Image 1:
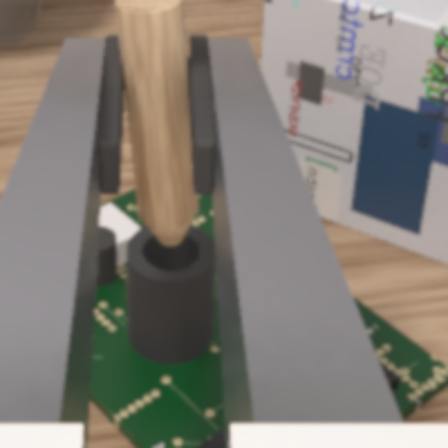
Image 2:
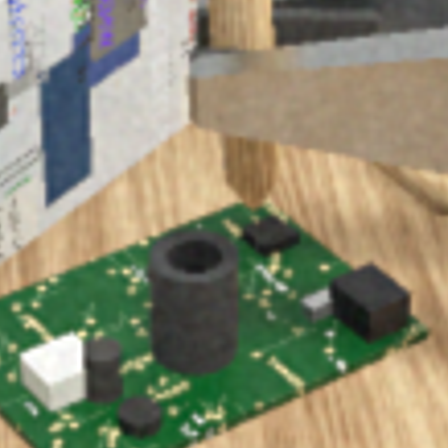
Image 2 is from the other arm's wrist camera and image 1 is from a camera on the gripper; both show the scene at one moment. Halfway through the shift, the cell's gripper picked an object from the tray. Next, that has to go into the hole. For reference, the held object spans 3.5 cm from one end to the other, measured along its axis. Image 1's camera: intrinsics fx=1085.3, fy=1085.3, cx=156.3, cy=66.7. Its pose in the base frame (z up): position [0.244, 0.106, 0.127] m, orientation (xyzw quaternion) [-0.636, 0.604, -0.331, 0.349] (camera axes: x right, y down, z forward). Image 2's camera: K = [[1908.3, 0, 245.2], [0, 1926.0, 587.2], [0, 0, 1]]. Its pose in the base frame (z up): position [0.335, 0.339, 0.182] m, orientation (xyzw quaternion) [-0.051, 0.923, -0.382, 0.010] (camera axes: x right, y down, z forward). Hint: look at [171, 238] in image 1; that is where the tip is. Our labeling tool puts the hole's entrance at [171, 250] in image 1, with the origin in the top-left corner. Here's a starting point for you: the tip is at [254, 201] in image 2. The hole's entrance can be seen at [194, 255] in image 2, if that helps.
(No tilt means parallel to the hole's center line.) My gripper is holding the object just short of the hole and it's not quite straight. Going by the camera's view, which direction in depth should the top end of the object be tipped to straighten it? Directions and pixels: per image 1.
Toward the camera
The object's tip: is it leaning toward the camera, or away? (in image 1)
toward
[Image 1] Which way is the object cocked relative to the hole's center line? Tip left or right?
right
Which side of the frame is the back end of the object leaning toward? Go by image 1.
Left
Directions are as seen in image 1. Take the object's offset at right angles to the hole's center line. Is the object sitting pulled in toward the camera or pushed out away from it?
Pulled in toward the camera, 9 mm.
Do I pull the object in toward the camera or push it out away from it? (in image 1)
Push it out away from the camera, 9 mm.
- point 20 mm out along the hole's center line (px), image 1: [172, 139]
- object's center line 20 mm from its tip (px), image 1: [159, 110]
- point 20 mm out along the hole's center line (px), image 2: [194, 134]
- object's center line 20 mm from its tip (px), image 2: [245, 81]
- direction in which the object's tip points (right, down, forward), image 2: [0.06, 0.65, 0.76]
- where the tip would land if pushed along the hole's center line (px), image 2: [252, 259]
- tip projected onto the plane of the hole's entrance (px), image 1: [170, 291]
